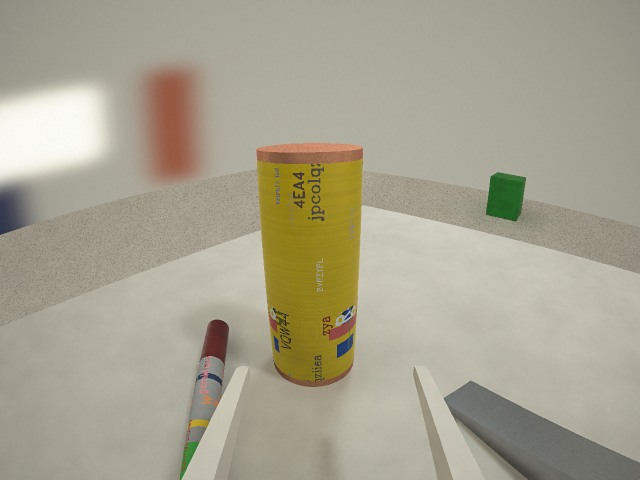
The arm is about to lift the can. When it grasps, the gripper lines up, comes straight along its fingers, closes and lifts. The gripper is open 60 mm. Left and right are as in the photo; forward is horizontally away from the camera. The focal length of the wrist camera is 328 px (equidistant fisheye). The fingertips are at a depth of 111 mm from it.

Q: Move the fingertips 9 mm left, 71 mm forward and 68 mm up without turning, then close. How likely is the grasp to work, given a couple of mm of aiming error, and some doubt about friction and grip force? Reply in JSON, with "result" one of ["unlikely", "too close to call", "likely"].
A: {"result": "too close to call"}

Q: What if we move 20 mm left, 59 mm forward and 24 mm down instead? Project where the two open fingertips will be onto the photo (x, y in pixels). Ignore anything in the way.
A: (238, 327) and (346, 329)

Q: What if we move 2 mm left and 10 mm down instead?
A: (247, 388) and (403, 388)

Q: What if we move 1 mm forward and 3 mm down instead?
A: (251, 373) and (411, 373)

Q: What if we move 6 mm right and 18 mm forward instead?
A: (272, 340) and (417, 338)

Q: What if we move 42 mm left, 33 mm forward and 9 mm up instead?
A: (172, 299) and (301, 304)

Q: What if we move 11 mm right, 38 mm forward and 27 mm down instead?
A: (291, 357) and (409, 355)

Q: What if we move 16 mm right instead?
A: (293, 371) and (453, 365)

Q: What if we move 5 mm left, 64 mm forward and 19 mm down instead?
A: (265, 315) and (373, 316)
